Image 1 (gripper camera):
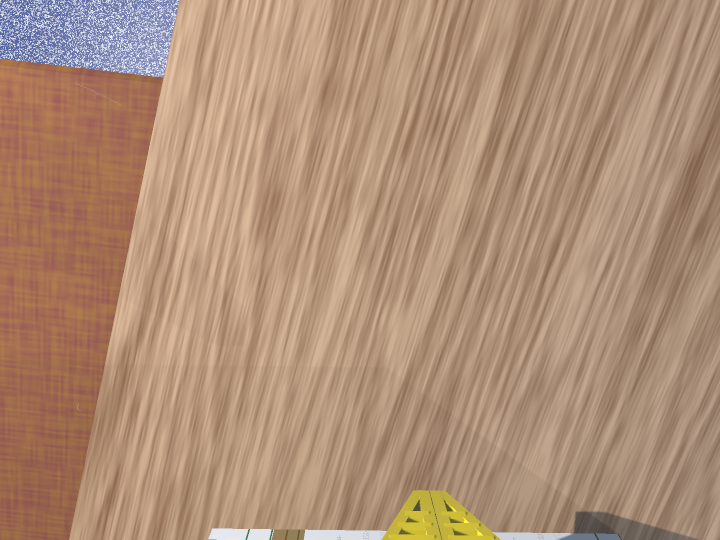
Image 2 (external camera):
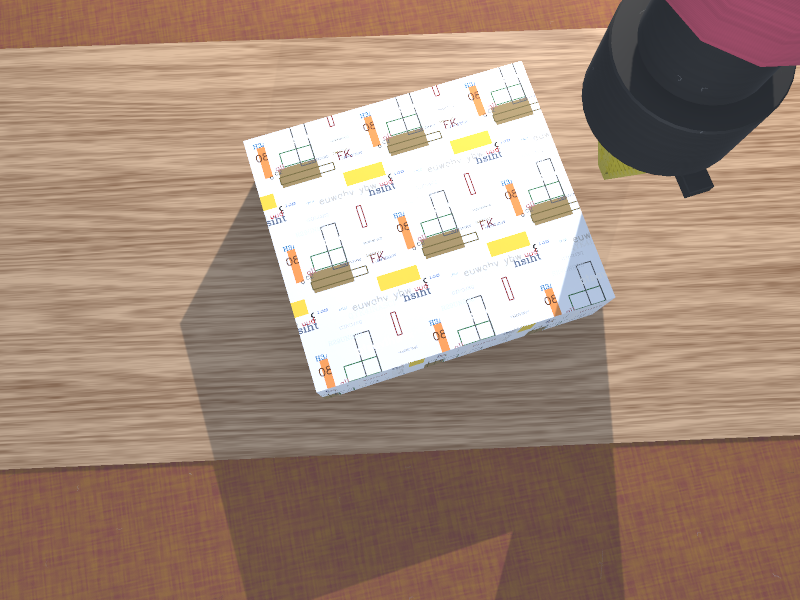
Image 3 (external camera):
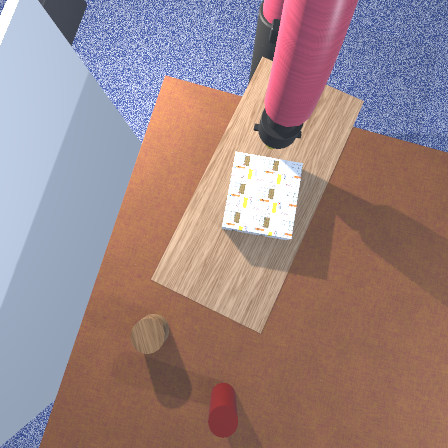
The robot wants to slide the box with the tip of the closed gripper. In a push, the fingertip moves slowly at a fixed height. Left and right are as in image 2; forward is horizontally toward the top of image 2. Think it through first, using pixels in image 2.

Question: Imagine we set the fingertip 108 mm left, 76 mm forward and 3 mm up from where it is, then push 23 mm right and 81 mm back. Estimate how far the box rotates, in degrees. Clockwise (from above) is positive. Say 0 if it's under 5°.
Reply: Center of mass: [423, 230]
Path: [408, 37] to [453, 173]
Looking along the push, its line passes 23 mm left of the center of mass.
Pushing on the left turns it clockwise.
Answer: 10
